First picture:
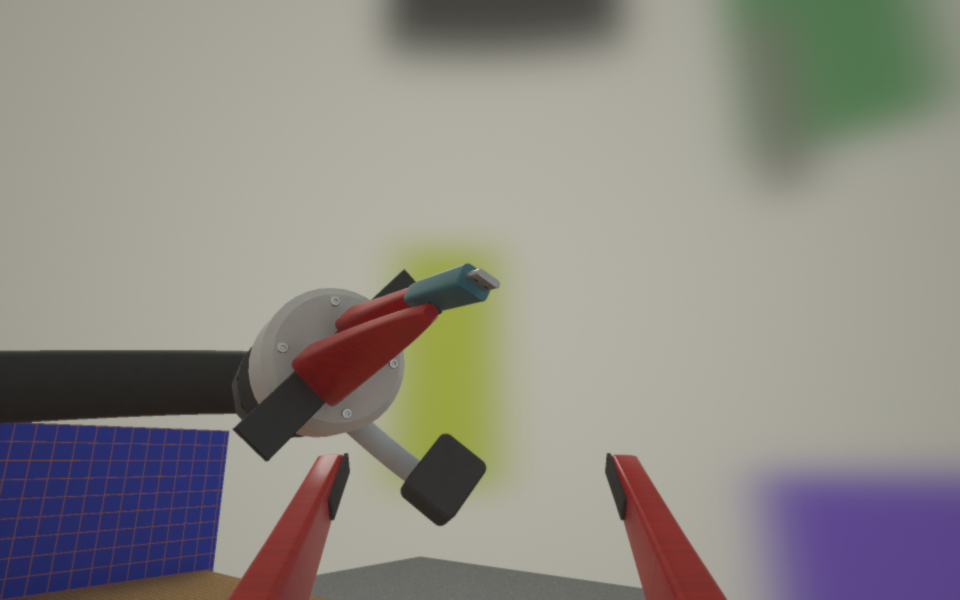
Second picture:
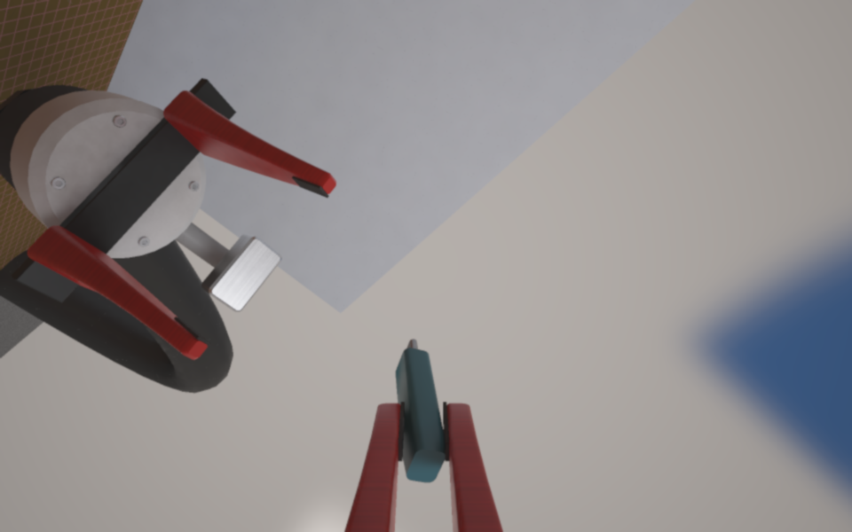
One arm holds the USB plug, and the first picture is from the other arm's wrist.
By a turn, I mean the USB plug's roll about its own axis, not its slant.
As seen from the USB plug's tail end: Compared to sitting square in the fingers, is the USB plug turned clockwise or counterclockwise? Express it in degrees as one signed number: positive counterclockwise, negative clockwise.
-19
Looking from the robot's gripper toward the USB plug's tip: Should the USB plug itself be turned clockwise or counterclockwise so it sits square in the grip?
Counterclockwise
